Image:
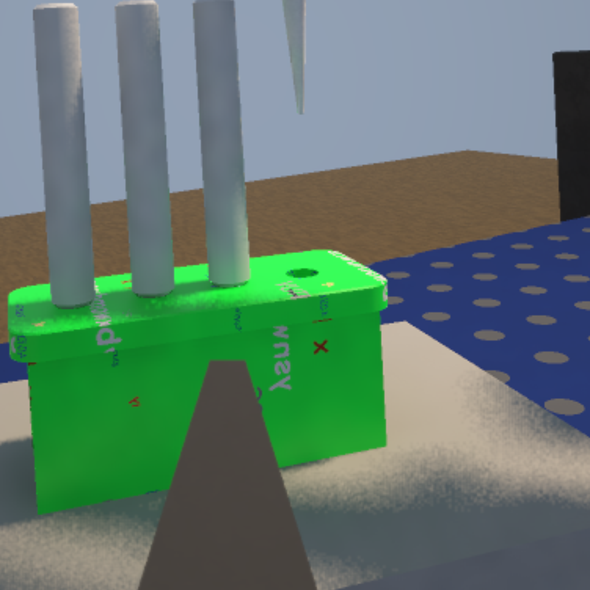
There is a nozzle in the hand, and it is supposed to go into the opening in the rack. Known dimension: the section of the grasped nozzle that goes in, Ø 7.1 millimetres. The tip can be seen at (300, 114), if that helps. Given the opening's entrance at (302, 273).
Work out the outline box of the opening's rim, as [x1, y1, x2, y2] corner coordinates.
[285, 268, 319, 277]

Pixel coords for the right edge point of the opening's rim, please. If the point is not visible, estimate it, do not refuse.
(319, 272)

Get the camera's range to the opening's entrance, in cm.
20.4 cm

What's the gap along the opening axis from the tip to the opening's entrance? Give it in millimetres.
38.0 mm

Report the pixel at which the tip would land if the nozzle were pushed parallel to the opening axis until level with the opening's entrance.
(309, 274)

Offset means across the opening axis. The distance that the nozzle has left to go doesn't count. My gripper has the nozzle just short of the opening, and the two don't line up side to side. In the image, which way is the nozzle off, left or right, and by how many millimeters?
Right, 1.8 mm

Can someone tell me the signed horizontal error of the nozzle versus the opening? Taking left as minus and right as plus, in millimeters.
+1.8 mm

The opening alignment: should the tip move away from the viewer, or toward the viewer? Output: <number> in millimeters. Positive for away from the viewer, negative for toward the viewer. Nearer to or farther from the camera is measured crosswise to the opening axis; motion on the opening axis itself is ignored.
1.6

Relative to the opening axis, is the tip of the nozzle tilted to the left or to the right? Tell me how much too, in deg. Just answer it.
0 degrees
